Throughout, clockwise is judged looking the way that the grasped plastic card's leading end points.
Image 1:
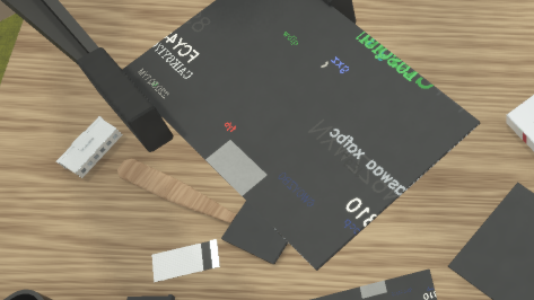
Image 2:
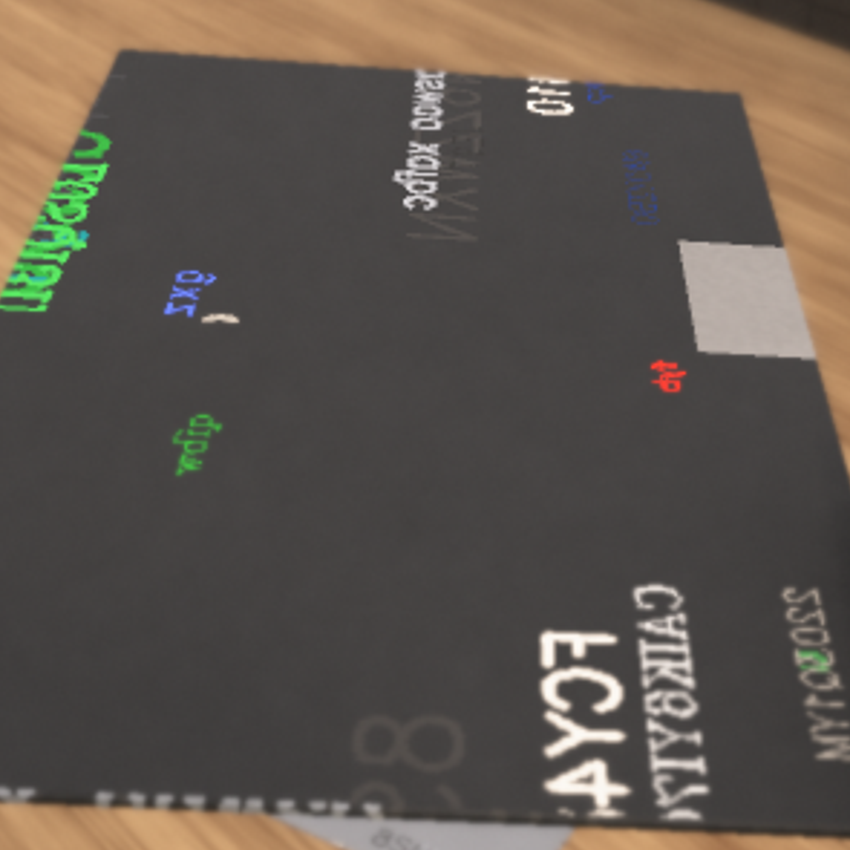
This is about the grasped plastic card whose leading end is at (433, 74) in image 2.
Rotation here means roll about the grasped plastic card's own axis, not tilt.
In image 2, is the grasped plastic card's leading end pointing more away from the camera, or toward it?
away
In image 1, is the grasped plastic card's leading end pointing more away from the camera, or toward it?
toward
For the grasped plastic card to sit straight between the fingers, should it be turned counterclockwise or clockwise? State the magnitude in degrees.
6° counterclockwise
